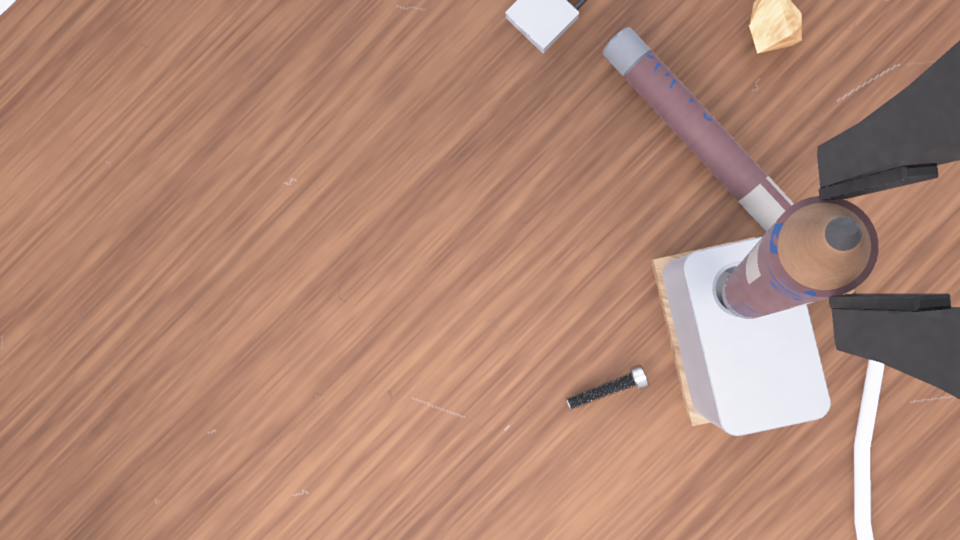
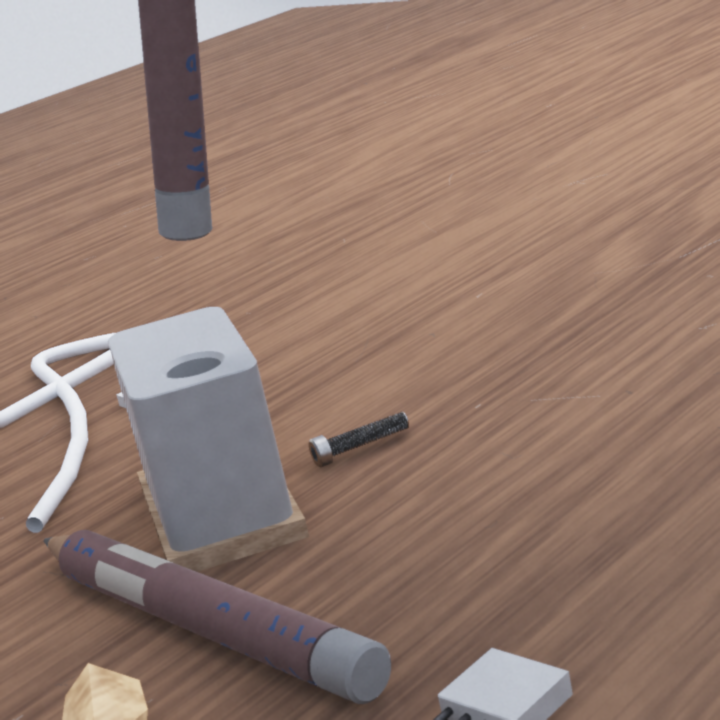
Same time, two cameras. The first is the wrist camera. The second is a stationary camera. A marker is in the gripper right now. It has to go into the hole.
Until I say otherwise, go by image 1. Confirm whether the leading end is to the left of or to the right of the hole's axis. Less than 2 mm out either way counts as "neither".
Left
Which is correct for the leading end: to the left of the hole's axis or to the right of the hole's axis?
Left
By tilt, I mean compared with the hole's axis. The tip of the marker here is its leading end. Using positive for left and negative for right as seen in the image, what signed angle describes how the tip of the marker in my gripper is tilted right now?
-9°
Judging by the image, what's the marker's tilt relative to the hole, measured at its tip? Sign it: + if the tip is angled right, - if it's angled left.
9°
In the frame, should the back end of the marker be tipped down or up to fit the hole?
down
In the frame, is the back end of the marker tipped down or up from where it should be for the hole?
up
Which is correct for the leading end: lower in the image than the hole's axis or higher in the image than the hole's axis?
Lower
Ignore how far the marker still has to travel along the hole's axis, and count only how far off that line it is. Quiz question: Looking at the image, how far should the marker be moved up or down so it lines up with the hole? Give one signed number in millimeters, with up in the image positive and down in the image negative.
+2.3 mm
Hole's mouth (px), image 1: (740, 289)
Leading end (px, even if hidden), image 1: (748, 293)
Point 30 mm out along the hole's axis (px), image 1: (766, 286)
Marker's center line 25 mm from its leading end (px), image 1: (757, 287)
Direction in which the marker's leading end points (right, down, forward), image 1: [0.22, 0.09, 0.97]
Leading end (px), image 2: (185, 233)
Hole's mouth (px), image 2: (192, 364)
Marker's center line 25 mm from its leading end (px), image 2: (178, 143)
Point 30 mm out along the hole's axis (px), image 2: (166, 263)
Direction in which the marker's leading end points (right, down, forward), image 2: [0.03, 0.92, 0.39]
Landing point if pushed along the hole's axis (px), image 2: (216, 356)
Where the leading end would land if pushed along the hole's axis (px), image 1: (719, 296)
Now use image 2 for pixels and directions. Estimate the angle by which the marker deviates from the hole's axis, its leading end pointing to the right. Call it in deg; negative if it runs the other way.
-9
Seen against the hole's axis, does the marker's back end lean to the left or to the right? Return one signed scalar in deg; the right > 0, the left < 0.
9
